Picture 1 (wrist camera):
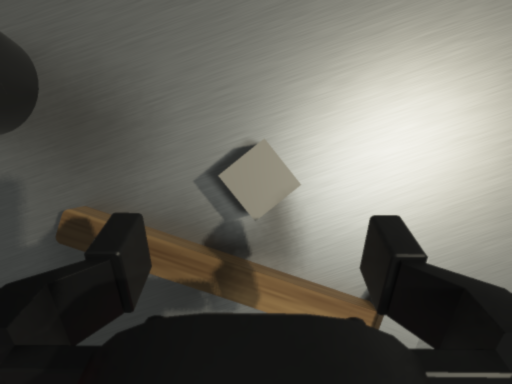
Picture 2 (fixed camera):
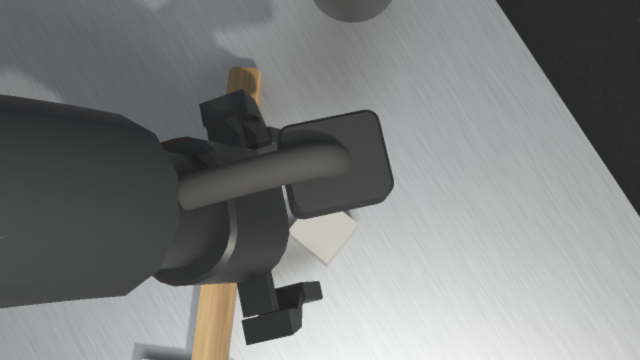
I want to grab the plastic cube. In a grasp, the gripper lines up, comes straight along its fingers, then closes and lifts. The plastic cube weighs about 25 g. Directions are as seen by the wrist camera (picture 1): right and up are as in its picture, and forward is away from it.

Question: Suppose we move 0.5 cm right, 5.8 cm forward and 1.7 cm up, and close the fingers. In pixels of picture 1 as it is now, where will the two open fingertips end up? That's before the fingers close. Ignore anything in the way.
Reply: (194, 191) and (336, 192)

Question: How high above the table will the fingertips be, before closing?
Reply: 3.1 cm

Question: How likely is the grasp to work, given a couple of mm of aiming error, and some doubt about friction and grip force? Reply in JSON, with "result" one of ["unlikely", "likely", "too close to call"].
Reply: {"result": "unlikely"}

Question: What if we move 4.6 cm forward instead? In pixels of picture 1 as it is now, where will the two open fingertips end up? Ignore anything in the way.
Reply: (179, 227) and (332, 228)

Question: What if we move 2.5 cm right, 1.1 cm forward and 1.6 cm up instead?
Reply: (225, 194) and (421, 195)

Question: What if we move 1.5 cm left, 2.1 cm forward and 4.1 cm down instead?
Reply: (126, 336) and (308, 337)

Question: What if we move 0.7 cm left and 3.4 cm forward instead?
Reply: (157, 230) and (323, 231)

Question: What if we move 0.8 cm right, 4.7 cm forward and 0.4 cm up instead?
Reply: (195, 218) and (347, 219)

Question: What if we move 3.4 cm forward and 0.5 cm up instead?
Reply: (172, 218) and (339, 219)

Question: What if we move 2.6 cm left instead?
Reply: (70, 241) and (286, 243)
